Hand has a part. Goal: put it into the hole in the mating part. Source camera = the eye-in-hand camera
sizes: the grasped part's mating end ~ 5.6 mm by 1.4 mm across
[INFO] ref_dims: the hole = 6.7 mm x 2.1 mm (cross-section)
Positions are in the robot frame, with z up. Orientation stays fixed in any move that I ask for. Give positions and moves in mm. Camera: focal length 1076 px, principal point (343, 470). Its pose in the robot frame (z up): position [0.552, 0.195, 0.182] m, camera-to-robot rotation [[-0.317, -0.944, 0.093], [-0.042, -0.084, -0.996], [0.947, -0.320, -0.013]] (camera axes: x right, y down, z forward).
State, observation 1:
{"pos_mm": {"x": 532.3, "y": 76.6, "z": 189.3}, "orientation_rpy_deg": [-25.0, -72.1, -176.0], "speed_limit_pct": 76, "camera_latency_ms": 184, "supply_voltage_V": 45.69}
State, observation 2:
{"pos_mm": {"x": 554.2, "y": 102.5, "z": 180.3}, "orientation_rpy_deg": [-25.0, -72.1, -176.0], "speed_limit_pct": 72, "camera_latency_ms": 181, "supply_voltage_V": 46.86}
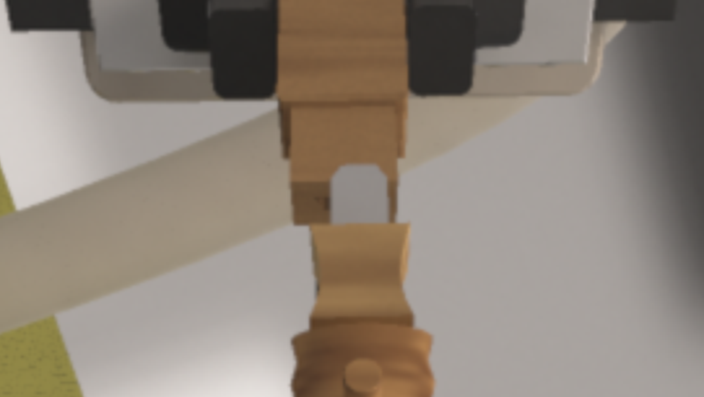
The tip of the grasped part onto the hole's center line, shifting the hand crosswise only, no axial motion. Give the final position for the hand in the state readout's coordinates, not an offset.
{"x": 550.7, "y": 92.5, "z": 177.2}

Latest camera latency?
181 ms

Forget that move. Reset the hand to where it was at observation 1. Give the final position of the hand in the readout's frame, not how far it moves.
{"x": 532.3, "y": 76.6, "z": 189.3}
